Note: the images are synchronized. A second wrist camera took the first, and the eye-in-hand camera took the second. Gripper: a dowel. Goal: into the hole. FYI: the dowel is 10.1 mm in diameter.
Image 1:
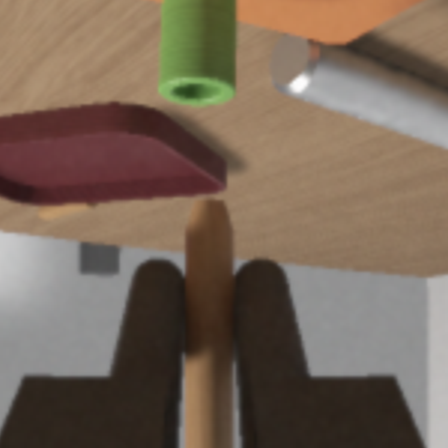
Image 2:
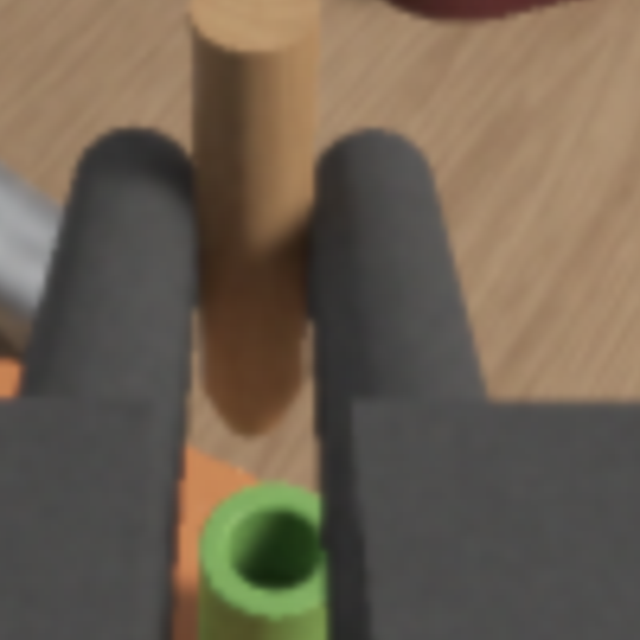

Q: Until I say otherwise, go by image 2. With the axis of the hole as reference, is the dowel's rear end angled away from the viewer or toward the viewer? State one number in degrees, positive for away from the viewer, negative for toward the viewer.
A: 3
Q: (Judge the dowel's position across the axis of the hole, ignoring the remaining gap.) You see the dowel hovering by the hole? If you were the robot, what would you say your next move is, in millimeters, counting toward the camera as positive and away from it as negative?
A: +3.0 mm
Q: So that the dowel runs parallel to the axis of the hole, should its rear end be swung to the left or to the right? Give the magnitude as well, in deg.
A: right, 1°
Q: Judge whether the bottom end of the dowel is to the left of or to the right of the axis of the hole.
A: left
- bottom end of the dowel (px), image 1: [209, 201]
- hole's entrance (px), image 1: [197, 93]
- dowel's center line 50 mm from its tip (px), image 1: [209, 441]
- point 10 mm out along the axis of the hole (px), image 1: [196, 137]
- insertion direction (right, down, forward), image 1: [0.02, -0.97, 0.23]
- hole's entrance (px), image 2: [273, 546]
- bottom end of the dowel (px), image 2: [251, 411]
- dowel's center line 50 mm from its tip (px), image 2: [254, 42]
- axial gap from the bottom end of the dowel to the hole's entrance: 23.0 mm
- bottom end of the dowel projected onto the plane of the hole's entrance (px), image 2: [247, 521]
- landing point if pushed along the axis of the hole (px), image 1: [211, 98]
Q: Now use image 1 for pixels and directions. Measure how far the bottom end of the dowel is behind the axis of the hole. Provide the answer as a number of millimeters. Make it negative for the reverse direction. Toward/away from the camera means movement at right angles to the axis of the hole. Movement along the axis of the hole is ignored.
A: 3.1
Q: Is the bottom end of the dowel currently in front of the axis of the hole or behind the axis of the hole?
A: behind
